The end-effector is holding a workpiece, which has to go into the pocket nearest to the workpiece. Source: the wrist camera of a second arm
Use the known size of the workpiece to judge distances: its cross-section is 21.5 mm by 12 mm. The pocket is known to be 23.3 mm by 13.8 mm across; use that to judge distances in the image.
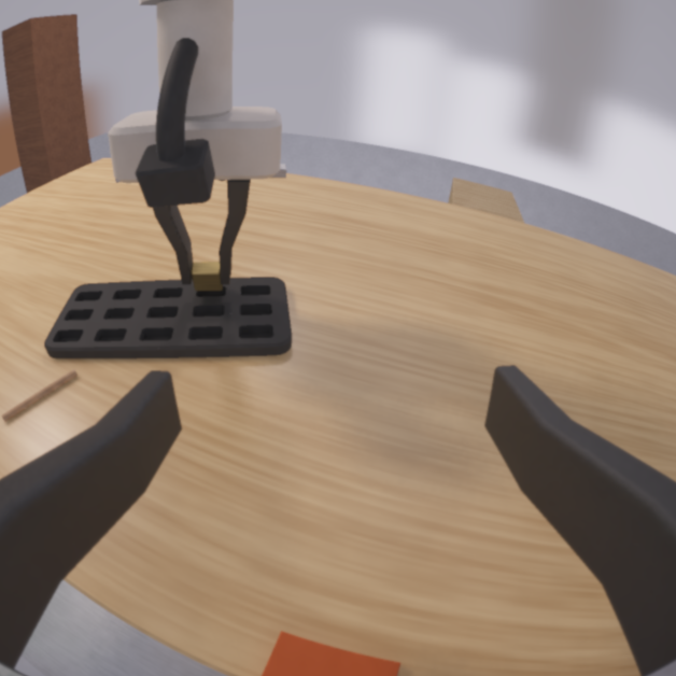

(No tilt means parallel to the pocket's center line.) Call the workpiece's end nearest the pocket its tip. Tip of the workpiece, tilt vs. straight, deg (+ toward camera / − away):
-17°
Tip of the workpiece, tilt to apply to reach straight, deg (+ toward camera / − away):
17°
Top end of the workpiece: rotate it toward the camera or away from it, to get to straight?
Away
